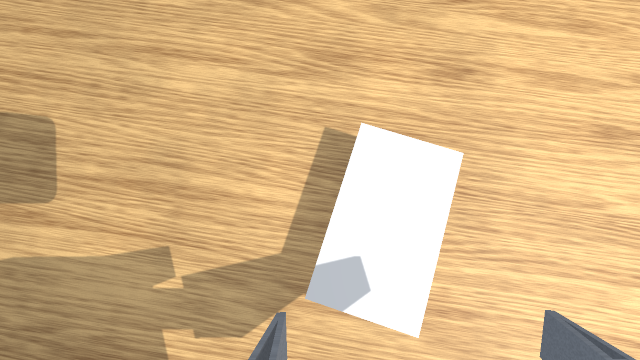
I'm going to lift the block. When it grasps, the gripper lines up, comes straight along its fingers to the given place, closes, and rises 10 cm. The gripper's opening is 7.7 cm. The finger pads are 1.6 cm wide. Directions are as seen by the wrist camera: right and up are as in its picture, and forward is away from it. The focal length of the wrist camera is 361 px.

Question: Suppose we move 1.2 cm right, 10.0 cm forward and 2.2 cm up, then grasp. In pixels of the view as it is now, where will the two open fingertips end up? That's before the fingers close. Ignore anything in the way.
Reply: (322, 223) and (455, 221)

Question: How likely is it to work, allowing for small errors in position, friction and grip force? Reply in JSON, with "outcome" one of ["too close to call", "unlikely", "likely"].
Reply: {"outcome": "too close to call"}
